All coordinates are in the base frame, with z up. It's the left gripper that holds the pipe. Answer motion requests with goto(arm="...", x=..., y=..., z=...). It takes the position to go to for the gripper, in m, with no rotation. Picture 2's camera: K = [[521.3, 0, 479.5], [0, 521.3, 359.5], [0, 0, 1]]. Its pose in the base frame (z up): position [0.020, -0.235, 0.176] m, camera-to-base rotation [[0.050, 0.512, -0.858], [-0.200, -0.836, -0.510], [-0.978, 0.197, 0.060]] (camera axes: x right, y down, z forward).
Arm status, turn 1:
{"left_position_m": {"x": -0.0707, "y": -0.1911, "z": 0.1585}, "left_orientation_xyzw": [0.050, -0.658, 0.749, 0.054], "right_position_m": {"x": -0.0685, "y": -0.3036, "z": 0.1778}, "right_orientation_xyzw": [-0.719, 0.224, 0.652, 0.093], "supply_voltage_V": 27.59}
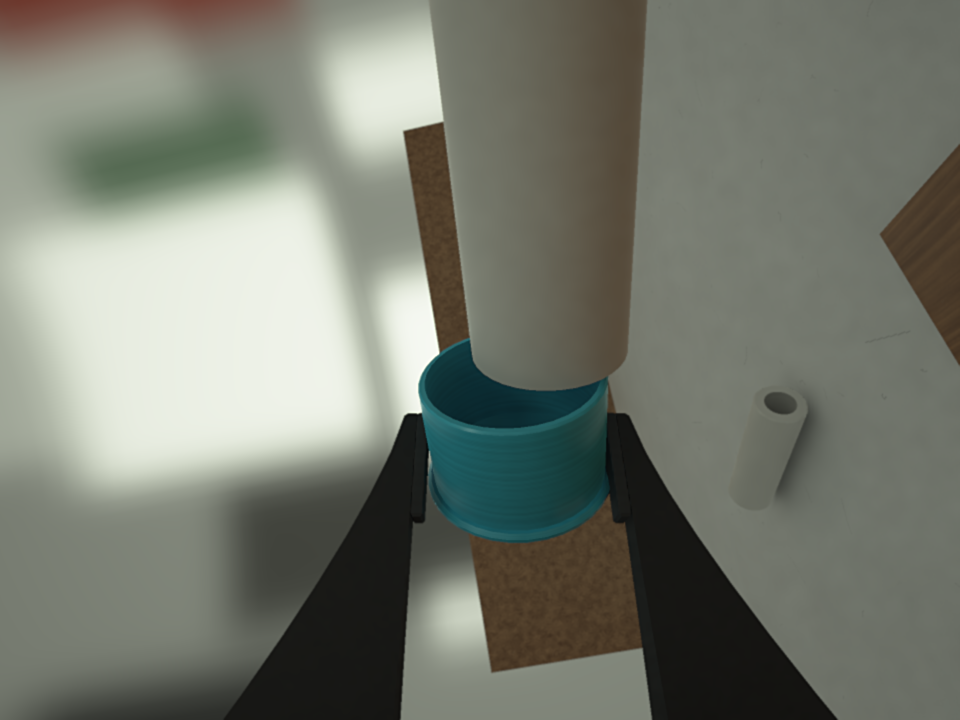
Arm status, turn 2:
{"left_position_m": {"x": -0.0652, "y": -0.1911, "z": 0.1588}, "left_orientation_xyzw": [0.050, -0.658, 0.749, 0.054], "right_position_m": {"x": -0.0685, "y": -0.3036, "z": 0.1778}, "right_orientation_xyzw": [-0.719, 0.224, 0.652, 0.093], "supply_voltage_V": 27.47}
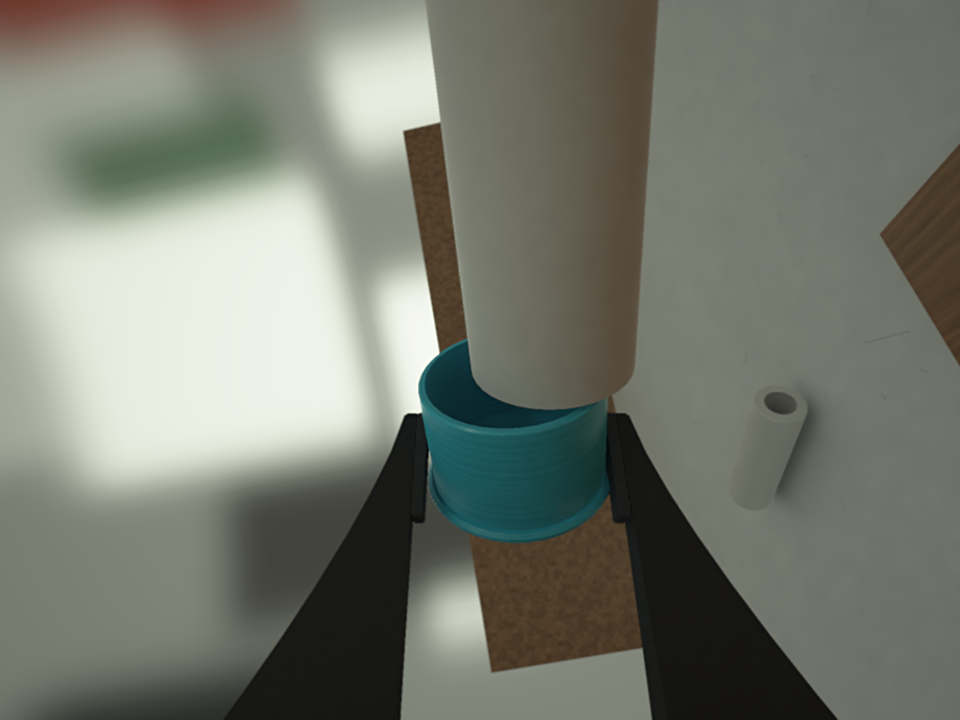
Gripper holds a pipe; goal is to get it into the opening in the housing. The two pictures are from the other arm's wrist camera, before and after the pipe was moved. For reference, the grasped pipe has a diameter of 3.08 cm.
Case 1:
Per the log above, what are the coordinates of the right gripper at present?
{"x": -0.0685, "y": -0.3036, "z": 0.1778}
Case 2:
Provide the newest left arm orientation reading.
[0.050, -0.658, 0.749, 0.054]
